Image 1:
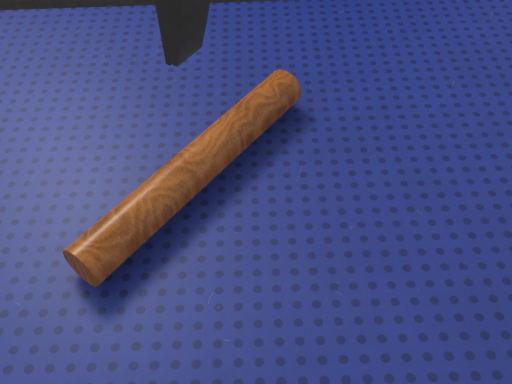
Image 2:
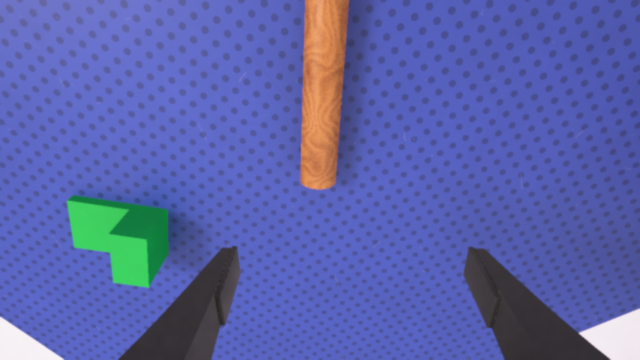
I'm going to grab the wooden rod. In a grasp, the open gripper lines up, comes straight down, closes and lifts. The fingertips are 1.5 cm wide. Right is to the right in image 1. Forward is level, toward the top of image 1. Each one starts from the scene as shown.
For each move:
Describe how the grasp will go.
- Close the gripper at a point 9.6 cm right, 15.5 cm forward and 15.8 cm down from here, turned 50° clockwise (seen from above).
A finger catches its edge, and pushes it aside.
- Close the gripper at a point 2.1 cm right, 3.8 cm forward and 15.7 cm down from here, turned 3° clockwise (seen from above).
It's held firmly, and lifts cleanly.
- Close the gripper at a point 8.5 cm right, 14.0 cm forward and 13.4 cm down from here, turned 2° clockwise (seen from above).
The fingers miss it, and close on air.
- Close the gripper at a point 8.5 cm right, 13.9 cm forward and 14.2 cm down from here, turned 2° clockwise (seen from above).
It slips out of the fingers as they lift.
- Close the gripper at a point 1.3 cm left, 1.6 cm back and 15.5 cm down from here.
It's held firmly, and lifts cleanly.
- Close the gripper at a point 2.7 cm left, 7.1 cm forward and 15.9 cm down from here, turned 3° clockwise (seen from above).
A finger hits the wooden rod on the way in.
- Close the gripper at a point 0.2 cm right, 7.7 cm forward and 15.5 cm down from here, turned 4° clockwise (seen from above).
It's held firmly, and lifts cleanly.
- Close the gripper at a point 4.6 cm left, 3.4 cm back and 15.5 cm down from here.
The fingers miss it, and close on air.
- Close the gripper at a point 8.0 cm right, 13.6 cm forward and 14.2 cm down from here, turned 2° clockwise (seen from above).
It slips out of the fingers as they lift.
